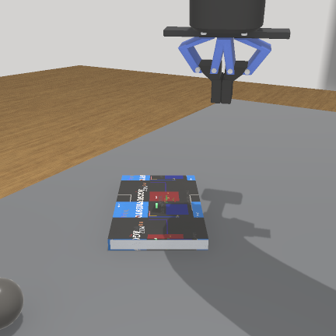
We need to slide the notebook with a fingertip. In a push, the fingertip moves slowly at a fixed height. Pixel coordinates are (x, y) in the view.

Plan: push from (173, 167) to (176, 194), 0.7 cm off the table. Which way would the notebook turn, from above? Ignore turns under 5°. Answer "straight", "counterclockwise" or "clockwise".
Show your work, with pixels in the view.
In the view, it goes mostly down.
The center of mass is at (158, 206).
The push's line passes right of the center of mass.
Pushing down, right of the center of mass, turns it clockwise.
Answer: clockwise
